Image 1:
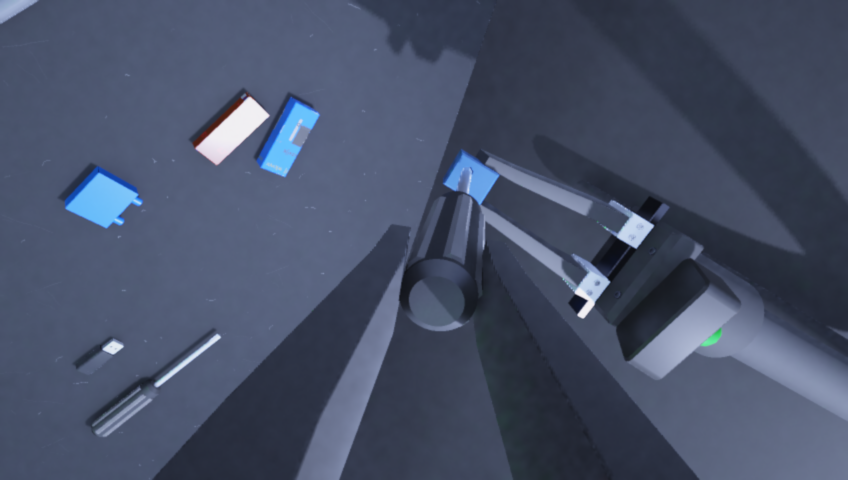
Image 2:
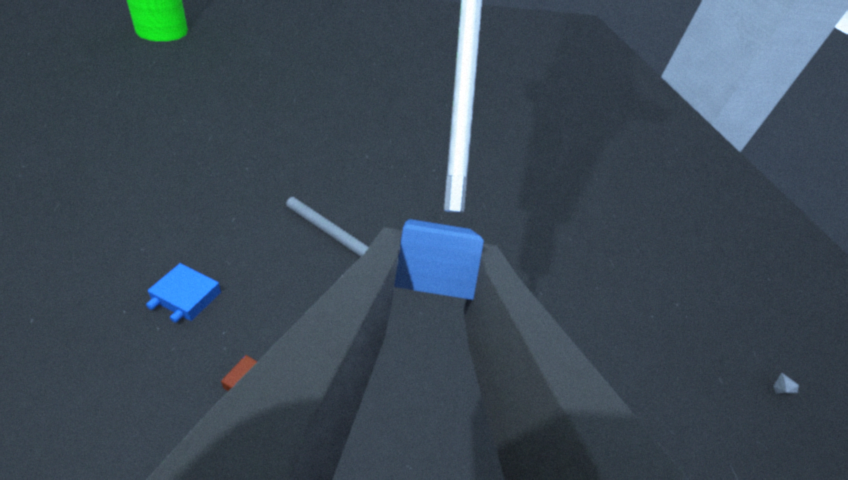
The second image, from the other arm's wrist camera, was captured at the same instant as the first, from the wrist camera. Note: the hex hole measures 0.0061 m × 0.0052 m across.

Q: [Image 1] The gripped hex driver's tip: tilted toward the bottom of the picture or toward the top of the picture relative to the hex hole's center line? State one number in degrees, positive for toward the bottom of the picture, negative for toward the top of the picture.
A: -2
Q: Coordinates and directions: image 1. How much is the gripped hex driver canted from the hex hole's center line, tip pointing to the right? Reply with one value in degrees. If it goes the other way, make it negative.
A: +6
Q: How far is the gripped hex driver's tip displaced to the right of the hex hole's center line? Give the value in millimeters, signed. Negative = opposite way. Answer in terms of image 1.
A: -0.8
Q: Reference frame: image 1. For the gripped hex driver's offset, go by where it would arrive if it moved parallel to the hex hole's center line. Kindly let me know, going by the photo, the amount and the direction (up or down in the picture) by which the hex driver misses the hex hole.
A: Up, 1.0 mm
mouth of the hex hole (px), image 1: (467, 171)
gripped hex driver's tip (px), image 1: (466, 171)
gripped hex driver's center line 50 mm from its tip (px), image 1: (461, 193)
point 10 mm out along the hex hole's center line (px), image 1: (468, 174)
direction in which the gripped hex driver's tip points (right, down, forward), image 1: [0.13, -0.33, 0.93]
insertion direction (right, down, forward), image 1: [0.04, -0.30, 0.95]
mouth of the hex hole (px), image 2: (450, 227)
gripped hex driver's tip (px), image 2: (454, 211)
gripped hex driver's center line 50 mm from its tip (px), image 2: (468, 32)
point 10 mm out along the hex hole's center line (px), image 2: (456, 192)
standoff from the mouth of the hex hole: 4.4 mm
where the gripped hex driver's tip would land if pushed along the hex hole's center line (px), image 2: (451, 227)
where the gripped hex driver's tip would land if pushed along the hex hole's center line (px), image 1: (466, 170)
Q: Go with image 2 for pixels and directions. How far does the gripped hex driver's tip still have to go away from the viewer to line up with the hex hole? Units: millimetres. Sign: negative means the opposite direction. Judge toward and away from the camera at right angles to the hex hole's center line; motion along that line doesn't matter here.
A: -1.2
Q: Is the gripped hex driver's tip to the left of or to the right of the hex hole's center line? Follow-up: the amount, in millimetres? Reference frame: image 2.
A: right, 0.3 mm
